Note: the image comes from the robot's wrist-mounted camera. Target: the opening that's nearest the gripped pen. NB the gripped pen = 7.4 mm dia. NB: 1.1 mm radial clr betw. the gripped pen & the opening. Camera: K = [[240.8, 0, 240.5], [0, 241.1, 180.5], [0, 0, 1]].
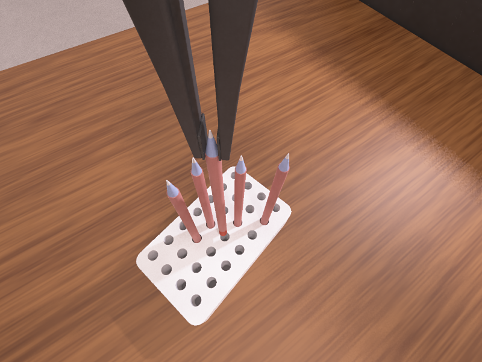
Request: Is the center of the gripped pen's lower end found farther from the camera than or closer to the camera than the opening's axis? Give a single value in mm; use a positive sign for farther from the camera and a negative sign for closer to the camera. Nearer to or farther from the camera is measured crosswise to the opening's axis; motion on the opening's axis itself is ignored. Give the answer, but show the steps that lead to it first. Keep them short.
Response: Lower end at [223, 232], opening at [224, 236]
Gap along the axis ≈ 8.7 mm
Pushed straight in, it lands at [223, 234]
Its miss has a component of 1.8 px farther from the camera
Scale that way ≈ 1.02 px/mm
Offset = 1.8 / 1.02 = 1.8 mm
Answer: 1.8

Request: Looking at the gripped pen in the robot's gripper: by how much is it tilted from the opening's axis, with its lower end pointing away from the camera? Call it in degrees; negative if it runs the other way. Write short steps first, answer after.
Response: Lower end at [223, 232]
50 mm back along its center line: [220, 214]
If it were straight, that would be at [220, 214]
The difference has a component of 0.0 px closer to the camera
At about 1.26 px/mm, that's 0.0 / 1.26 = 0.0 mm
Its top leans asin(0.0 / 50) = 0° that way
Answer: 0

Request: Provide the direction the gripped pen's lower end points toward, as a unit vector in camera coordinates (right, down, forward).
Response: [-0.03, 0.46, 0.89]
